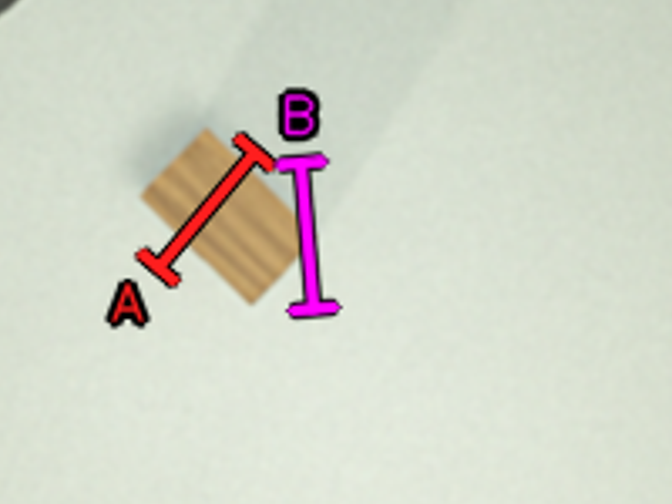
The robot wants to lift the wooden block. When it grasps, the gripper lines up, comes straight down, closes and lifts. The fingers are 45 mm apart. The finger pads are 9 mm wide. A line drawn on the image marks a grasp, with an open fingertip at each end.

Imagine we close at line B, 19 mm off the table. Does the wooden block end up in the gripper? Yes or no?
No
